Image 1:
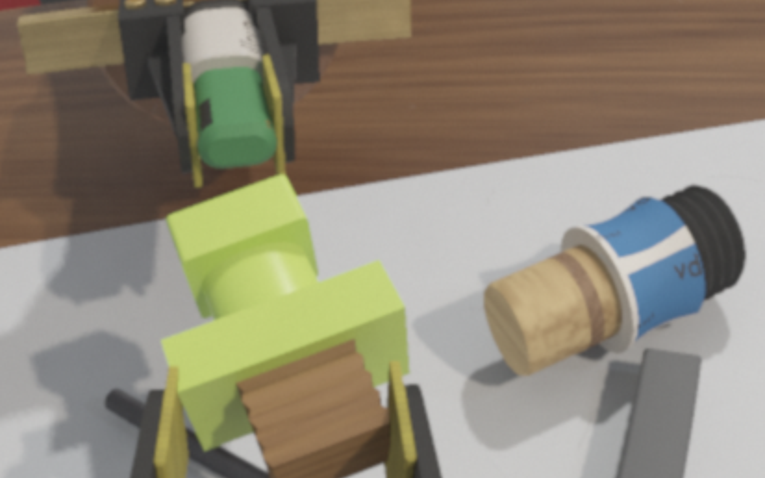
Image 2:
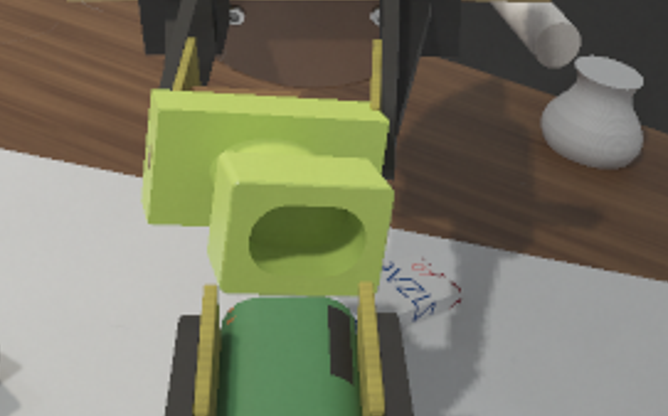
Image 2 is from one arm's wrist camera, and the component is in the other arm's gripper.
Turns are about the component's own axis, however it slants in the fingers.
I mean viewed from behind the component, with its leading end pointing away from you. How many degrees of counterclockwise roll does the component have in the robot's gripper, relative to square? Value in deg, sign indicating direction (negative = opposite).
8

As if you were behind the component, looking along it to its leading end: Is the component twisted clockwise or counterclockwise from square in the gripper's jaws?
counterclockwise
